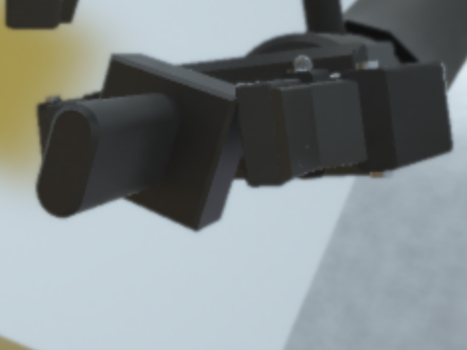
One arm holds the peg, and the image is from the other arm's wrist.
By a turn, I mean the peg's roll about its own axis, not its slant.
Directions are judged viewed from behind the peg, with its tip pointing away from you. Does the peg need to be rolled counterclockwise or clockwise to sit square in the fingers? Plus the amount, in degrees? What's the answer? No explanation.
24° clockwise
